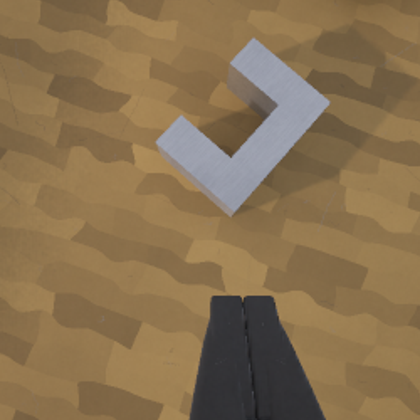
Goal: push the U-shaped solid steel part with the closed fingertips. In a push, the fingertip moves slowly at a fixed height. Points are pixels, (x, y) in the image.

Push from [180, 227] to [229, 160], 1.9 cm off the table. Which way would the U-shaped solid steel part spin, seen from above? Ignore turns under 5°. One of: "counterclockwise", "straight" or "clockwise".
straight
